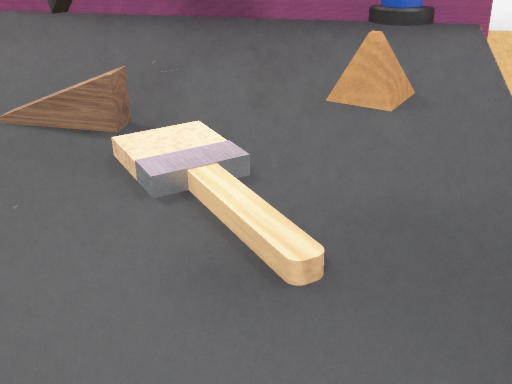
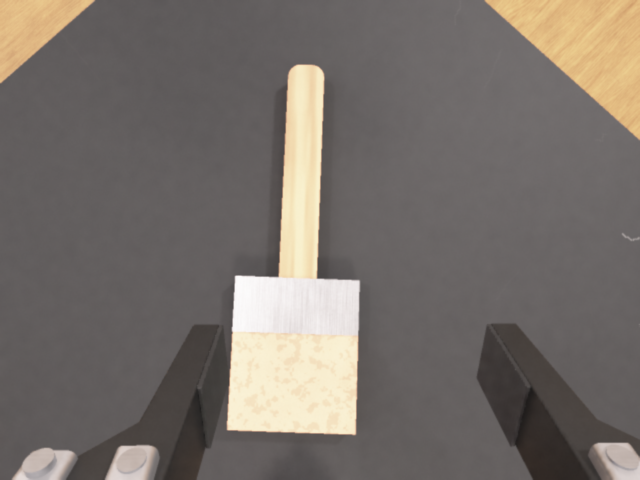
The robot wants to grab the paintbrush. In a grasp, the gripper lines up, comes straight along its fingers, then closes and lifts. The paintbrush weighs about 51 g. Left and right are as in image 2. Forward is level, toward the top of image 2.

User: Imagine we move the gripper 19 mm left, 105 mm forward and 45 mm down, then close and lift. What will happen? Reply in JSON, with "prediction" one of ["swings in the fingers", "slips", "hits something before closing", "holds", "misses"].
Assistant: {"prediction": "misses"}

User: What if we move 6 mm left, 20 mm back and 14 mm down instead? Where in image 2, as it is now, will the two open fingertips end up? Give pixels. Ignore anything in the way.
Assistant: [214, 414] and [444, 413]

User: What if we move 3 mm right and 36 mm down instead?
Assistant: [257, 336] and [449, 335]

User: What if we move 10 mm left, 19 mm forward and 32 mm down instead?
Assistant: [217, 282] and [413, 281]

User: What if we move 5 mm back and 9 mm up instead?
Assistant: [217, 381] and [496, 380]

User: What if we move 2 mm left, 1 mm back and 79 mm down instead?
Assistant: [258, 326] and [407, 326]

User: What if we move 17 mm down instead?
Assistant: [238, 343] and [459, 342]

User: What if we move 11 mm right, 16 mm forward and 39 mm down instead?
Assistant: [279, 291] and [466, 290]

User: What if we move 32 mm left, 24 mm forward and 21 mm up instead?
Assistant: [62, 255] and [369, 254]
